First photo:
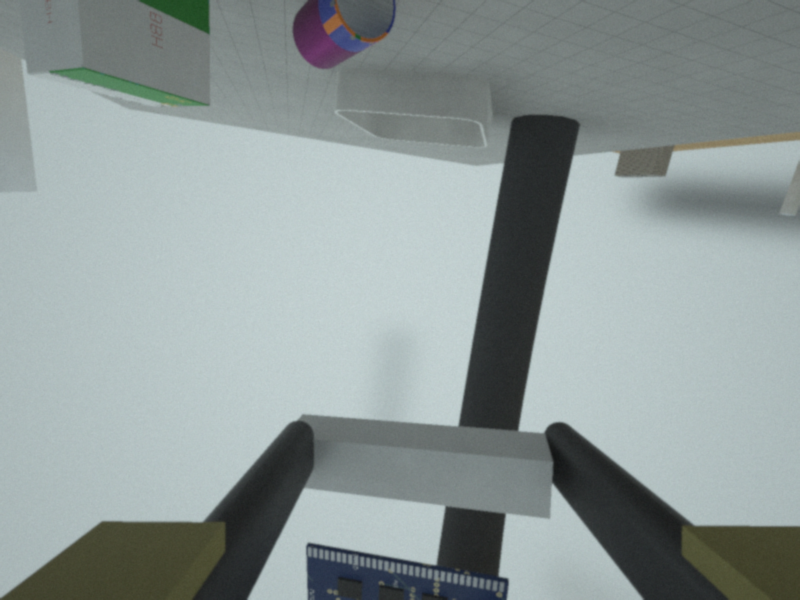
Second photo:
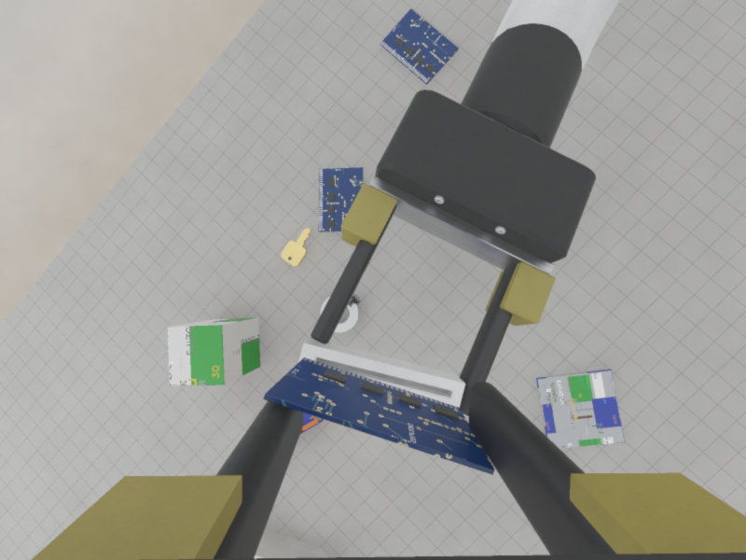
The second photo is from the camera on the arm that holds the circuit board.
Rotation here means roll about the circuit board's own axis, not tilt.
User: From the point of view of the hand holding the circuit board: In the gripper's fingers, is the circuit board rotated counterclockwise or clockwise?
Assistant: Clockwise
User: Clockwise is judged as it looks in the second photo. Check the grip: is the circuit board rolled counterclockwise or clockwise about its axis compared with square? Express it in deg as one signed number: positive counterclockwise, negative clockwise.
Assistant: -16.8
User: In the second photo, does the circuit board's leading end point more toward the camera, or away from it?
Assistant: Away
